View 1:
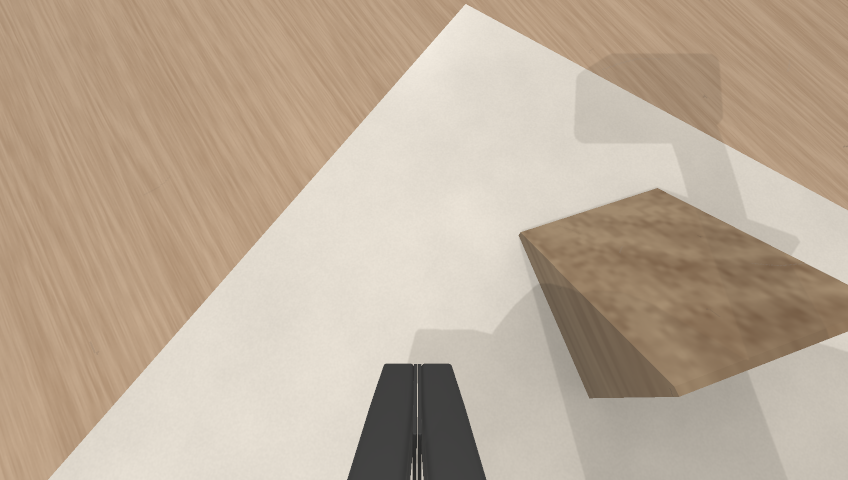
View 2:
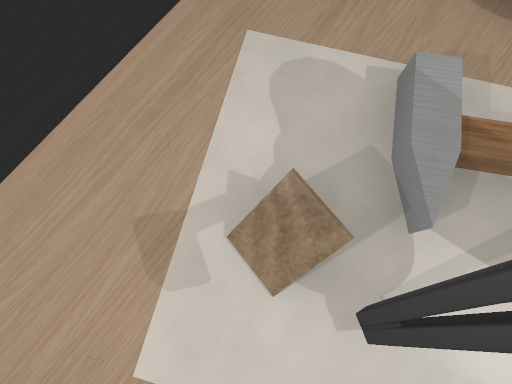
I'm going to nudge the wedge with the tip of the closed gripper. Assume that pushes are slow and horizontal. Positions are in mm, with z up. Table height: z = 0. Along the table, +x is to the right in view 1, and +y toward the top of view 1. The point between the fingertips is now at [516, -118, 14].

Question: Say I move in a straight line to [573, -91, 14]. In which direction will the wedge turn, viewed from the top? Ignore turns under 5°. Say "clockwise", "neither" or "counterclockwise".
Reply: clockwise

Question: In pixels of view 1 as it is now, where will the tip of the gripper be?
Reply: [612, 290]

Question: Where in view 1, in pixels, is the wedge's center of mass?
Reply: [662, 299]

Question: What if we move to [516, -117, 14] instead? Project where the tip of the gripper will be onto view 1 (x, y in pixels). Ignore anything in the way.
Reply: [418, 381]
